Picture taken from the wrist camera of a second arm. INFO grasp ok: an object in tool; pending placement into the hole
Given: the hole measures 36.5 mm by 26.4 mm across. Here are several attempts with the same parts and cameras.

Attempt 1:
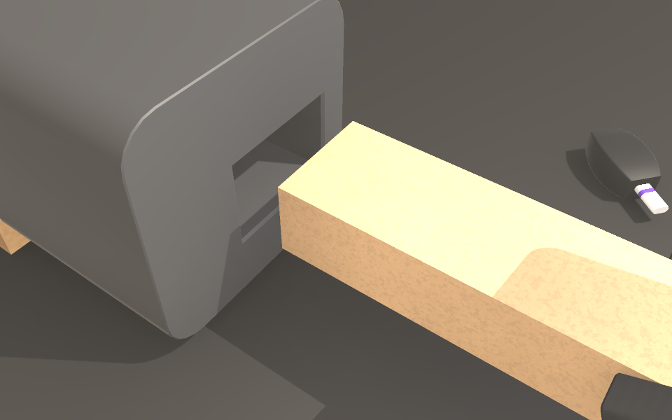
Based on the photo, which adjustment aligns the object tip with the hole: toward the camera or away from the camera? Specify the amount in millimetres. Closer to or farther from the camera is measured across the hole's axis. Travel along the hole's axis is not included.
0.0 mm
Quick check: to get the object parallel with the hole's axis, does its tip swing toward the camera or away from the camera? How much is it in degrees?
0 degrees
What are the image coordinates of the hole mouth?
[283, 167]
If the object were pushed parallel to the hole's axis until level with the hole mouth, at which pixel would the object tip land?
[283, 167]
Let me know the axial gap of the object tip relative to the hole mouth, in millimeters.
11.5 mm

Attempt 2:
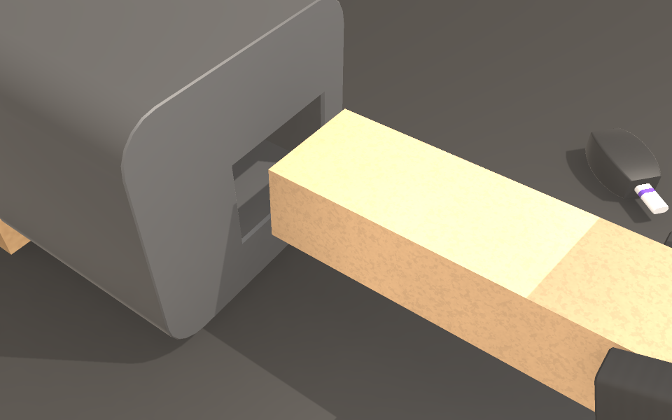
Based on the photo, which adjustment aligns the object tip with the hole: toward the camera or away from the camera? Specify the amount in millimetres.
away, 2.2 mm
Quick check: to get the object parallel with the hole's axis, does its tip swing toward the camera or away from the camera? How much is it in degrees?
0 degrees
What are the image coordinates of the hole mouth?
[283, 167]
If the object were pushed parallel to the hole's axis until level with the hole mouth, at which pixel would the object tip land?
[283, 158]
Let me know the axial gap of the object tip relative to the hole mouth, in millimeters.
8.5 mm
